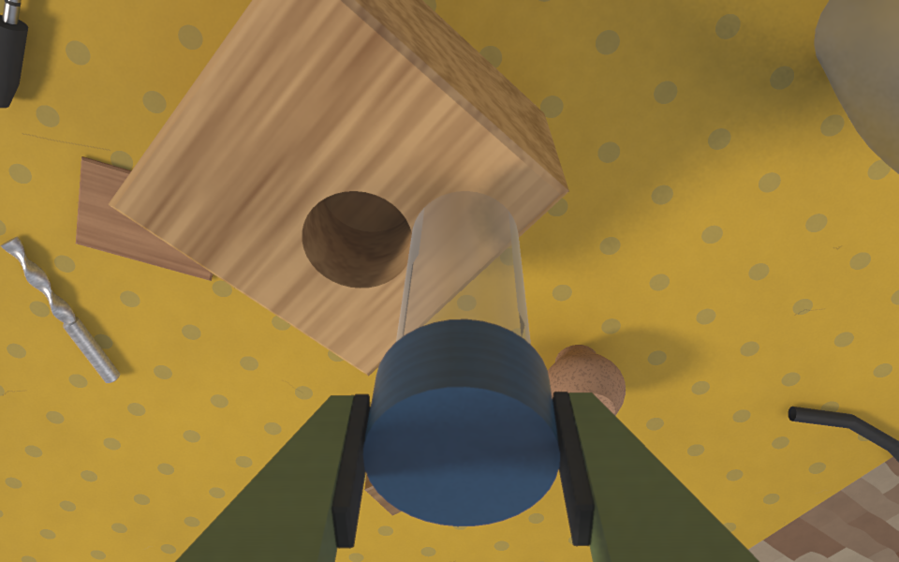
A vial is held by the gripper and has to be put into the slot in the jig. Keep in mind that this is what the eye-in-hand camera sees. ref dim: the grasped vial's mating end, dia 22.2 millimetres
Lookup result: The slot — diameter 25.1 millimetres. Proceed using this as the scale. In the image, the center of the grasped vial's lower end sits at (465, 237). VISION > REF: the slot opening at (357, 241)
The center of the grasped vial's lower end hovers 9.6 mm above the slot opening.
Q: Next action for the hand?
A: Shift the vial 23 mm to the left and 9 mm away from the viewer. Then slide it straight in.
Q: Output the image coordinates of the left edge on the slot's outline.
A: (301, 235)
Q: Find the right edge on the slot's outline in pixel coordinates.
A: (412, 247)
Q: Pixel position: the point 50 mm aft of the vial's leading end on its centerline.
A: (462, 399)
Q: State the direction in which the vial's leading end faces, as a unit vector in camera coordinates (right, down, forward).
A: [0.03, -0.54, 0.84]
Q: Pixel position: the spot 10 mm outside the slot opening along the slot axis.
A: (352, 264)
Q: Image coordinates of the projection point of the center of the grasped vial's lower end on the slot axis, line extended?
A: (352, 263)
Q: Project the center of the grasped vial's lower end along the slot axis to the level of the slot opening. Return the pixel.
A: (464, 216)
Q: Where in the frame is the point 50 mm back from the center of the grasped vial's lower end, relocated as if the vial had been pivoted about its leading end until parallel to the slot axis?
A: (469, 399)
